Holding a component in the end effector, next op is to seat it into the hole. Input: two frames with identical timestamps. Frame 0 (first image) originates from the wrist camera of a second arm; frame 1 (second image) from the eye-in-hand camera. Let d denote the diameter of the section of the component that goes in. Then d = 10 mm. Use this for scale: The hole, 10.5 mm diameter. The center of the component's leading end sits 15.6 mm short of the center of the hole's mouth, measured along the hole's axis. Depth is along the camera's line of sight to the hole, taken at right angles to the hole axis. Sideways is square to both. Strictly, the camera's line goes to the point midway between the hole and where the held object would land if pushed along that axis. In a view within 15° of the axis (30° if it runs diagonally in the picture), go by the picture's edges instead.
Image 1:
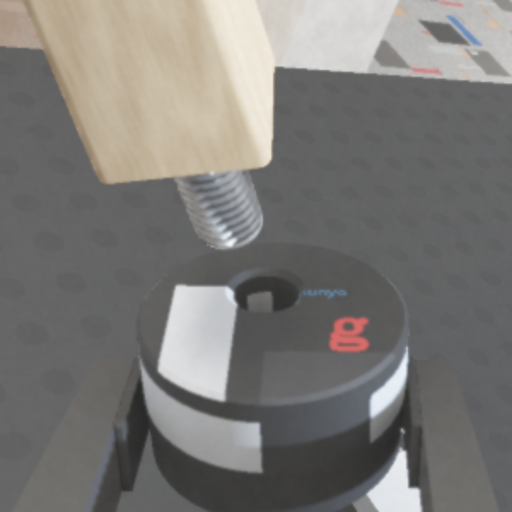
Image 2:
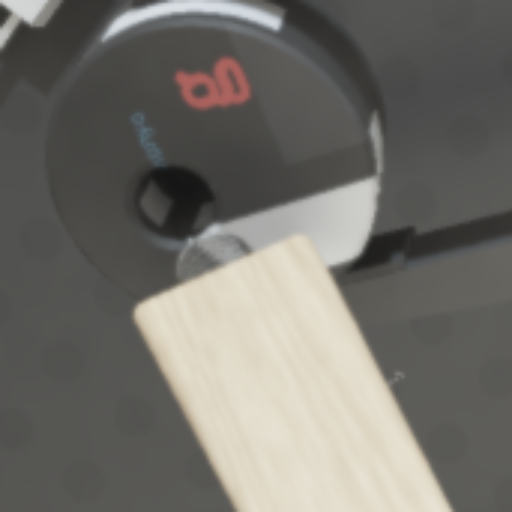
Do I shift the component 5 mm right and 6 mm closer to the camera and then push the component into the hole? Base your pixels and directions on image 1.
Not yet. That move goes the wrong way. Swing the component's back end 11 degrees right and 16 degrees farther from the camera, pivoting on its tip. Shift the component 5 mm right and 6 mm farther from the camera. Then slide it straight in.
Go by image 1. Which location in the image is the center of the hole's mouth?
(265, 289)
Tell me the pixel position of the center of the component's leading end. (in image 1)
(230, 225)
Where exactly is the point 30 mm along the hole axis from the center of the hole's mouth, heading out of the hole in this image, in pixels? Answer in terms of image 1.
(258, 116)
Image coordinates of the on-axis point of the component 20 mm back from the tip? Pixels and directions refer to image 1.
(192, 124)
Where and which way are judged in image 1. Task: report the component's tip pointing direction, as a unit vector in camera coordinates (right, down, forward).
[0.06, 0.56, 0.83]
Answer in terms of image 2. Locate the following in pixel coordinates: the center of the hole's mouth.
(173, 206)
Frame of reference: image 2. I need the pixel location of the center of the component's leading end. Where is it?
(216, 265)
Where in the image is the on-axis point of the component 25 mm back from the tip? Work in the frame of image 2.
(264, 357)
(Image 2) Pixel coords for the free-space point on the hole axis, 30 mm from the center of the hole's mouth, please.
(134, 297)
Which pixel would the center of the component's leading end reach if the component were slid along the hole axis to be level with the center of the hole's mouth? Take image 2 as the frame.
(232, 220)
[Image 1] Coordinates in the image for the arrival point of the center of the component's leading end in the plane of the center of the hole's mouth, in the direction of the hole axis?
(236, 312)
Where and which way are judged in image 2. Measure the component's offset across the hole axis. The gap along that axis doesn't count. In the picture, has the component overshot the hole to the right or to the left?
It has overshot to the right.
